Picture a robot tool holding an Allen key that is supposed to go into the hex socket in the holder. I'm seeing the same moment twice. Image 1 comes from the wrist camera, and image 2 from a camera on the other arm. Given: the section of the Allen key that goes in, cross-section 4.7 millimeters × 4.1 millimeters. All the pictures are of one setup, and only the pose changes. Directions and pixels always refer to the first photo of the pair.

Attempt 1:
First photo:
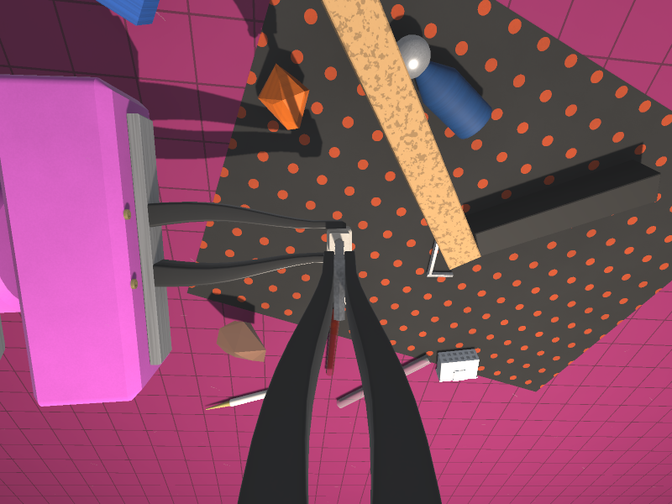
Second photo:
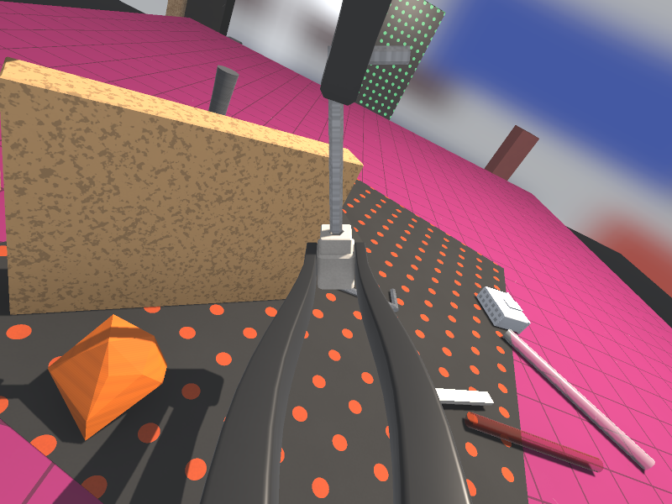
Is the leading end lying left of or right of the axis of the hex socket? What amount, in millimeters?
0.0 mm
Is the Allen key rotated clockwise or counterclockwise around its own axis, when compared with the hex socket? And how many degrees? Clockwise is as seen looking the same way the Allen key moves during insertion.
0°
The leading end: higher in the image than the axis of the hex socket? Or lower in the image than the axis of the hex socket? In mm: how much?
0.0 mm
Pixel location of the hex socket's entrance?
[339, 243]

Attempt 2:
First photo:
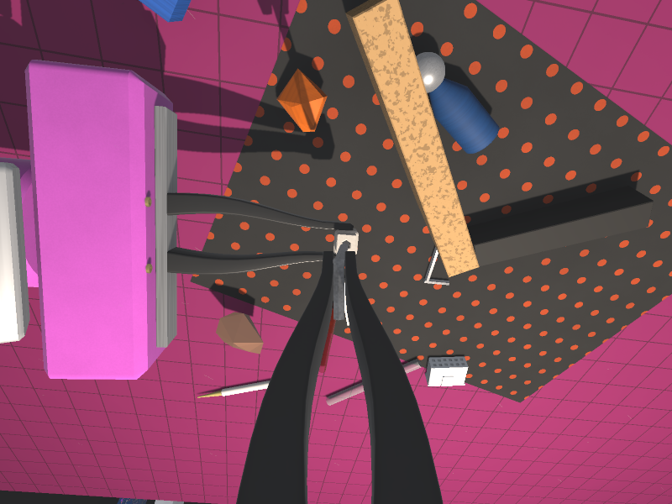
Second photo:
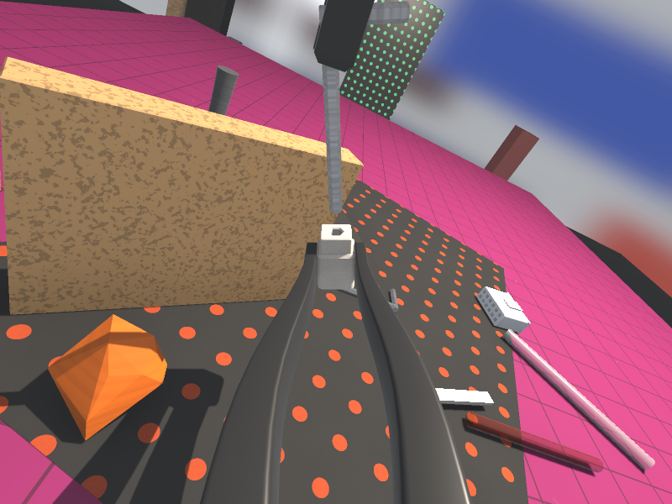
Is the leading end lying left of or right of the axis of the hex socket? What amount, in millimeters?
1.4 mm left
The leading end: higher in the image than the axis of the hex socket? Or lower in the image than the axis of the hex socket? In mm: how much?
0.1 mm higher
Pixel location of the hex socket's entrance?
[346, 244]

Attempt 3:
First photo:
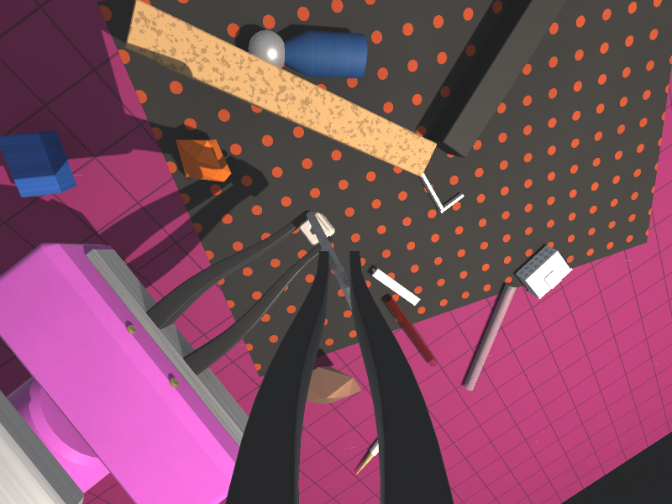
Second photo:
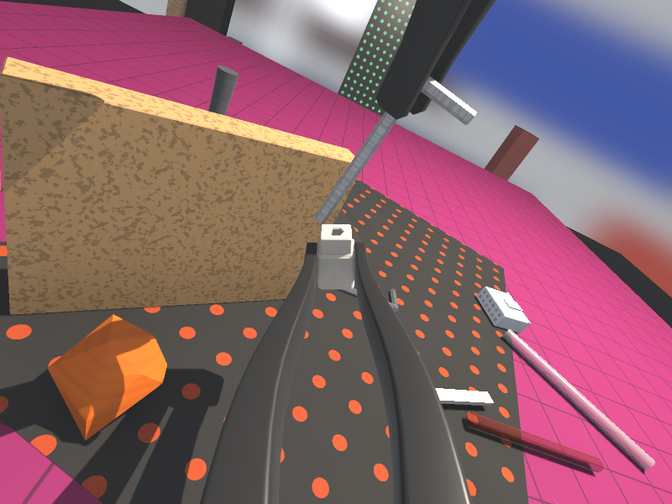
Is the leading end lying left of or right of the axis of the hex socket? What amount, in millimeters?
1.2 mm left
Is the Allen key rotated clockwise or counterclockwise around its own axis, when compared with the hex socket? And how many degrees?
16° clockwise
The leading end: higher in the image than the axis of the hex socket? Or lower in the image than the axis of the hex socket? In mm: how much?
7.4 mm higher
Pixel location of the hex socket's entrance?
[313, 229]
